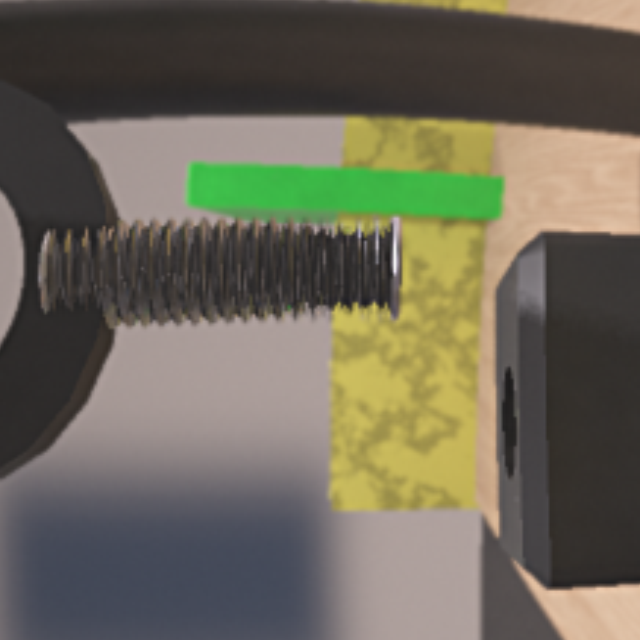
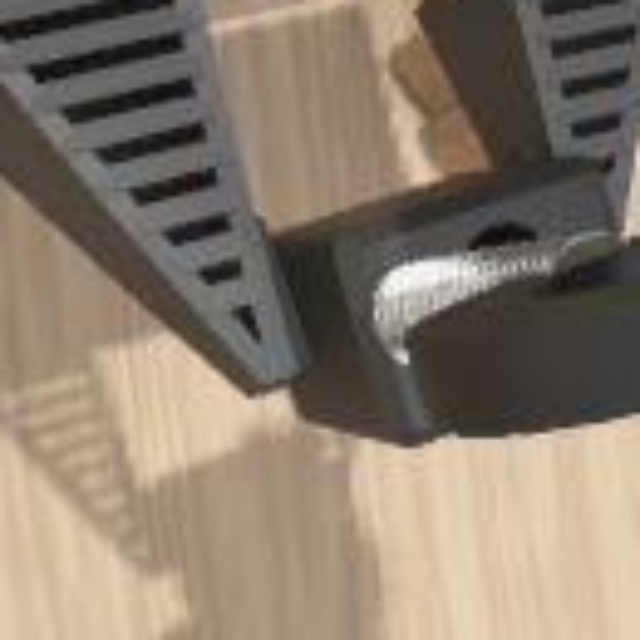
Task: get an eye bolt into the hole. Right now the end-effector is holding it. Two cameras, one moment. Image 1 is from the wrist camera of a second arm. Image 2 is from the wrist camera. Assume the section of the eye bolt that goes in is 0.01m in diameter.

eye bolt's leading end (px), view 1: (399, 268)
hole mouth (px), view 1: (508, 423)
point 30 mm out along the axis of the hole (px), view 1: (190, 427)
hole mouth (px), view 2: (508, 275)
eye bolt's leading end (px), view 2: (422, 314)
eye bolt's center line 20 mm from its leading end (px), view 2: (520, 306)
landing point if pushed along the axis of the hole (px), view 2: (381, 312)
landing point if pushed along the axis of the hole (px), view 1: (508, 270)

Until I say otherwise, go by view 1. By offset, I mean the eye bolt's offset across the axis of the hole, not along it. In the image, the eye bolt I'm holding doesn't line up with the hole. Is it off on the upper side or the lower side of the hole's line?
upper

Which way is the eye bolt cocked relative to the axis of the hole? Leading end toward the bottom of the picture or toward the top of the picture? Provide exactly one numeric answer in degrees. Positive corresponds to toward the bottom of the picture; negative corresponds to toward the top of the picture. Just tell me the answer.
-1

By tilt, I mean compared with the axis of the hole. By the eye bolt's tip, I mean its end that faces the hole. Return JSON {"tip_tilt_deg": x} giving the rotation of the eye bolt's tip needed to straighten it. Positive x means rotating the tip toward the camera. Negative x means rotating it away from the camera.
{"tip_tilt_deg": 3}
